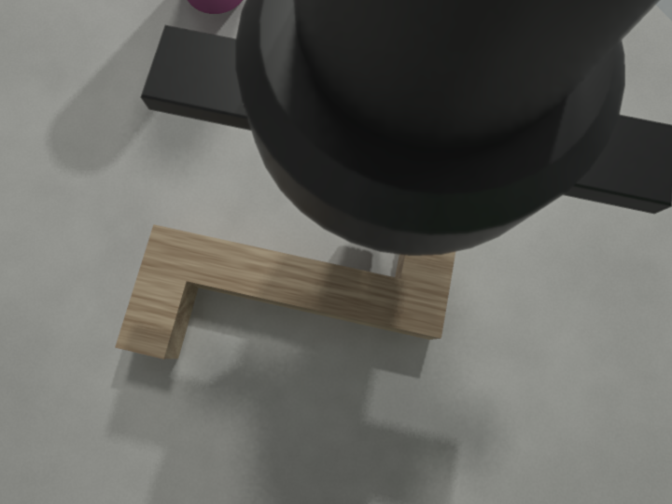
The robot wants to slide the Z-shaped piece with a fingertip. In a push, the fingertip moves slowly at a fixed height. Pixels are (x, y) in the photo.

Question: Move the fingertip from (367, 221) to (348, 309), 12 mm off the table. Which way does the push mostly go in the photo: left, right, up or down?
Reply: down

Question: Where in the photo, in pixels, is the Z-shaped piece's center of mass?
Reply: (294, 283)

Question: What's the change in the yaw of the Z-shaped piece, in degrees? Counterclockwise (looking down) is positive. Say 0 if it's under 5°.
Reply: -14
